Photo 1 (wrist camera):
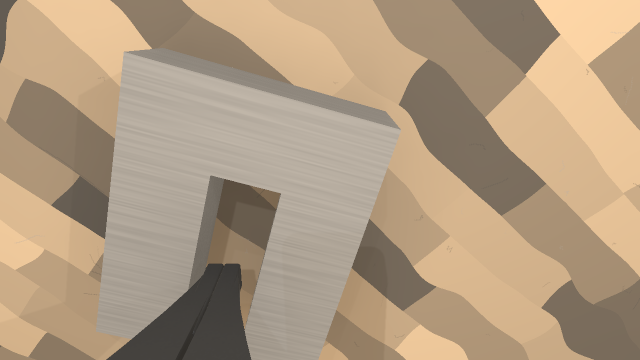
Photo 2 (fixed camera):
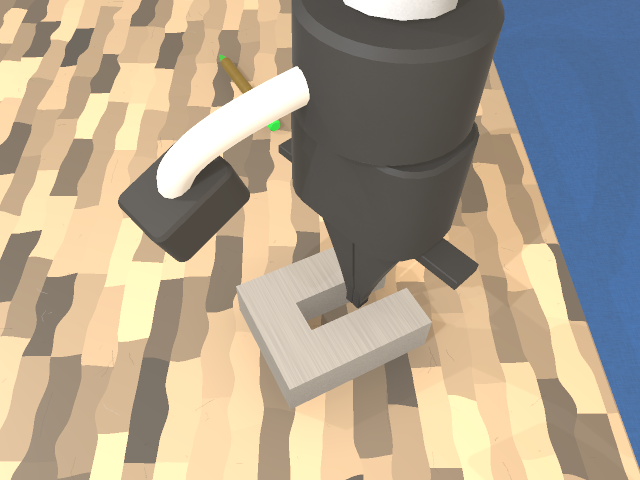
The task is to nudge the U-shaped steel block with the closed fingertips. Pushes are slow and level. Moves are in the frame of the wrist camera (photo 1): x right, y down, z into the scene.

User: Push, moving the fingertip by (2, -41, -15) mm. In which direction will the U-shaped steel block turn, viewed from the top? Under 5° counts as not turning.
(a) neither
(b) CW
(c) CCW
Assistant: a
